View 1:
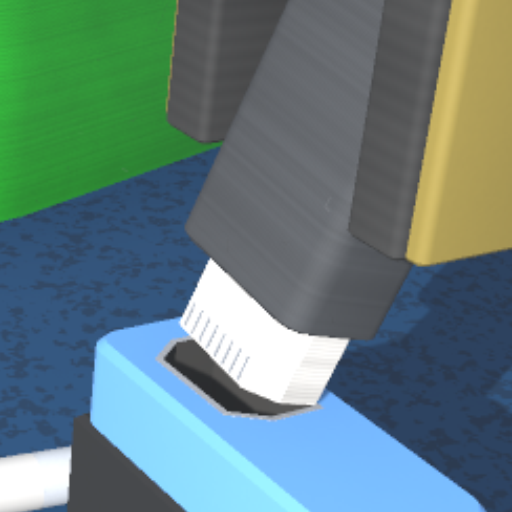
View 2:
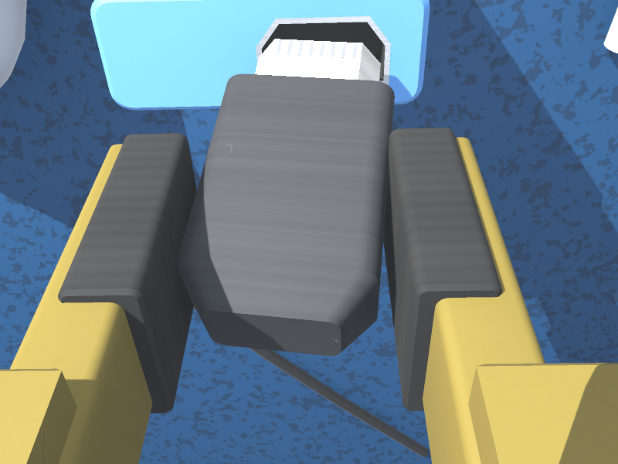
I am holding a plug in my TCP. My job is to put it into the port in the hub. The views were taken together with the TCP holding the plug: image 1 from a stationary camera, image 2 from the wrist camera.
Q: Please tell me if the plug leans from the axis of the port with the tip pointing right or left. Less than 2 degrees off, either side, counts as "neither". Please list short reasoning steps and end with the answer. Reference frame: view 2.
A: Tip at (319, 64)
50 mm back along its center line: (273, 330)
If it were straight, that would be at (320, 261)
The difference has a component of 51.4 px left
At about 8.26 px/mm, that's 51.4 / 8.26 = 6.2 mm
Its back end leans asin(6.2 / 50) = 7° that way, so its tip points right
So: Right
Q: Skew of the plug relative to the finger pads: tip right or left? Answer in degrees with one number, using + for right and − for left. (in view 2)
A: 7
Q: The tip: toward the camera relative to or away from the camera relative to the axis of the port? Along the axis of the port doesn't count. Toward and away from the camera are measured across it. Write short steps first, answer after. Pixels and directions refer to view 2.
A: View 2: tip at (319, 64), port at (323, 53)
View 1: tip at (239, 358), port at (229, 376)
Let g be the gap along the axis, d the offset away from view 2's camera, and s the offset to the right in view 2
s ≈ -0.7 mm
In view 2 it looks 1.8 mm out along the axis: 0.42 g + 0.91 d + 0.01 s = 1.8
In view 1 it looks 2.5 mm out along the axis: 0.88 g + 0.29 d + 0.37 s = 2.5
Solving: g = 2.9 mm, d = 0.6 mm
So: Away
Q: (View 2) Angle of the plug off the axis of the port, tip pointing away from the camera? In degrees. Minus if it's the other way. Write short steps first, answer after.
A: Tip at (319, 64)
50 mm back along its center line: (273, 330)
If it were straight, that would be at (320, 261)
The difference has a component of 82.6 px away from the camera
At about 5.81 px/mm, that's 82.6 / 5.81 = 14.2 mm
Its back end leans asin(14.2 / 50) = 16° that way, so its tip points toward the camera
So: -16
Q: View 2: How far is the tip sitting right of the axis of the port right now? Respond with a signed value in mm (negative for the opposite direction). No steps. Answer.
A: -0.7
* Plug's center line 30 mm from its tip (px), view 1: (342, 150)
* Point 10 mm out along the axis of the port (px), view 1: (238, 307)
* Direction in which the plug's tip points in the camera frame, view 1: [-0.38, 0.83, 0.41]
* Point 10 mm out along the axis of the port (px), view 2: (323, 79)
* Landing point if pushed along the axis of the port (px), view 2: (319, 57)
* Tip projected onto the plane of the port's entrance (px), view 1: (236, 378)
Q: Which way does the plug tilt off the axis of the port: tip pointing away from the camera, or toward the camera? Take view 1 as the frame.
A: Toward
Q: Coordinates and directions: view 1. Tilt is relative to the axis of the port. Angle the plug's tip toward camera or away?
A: away
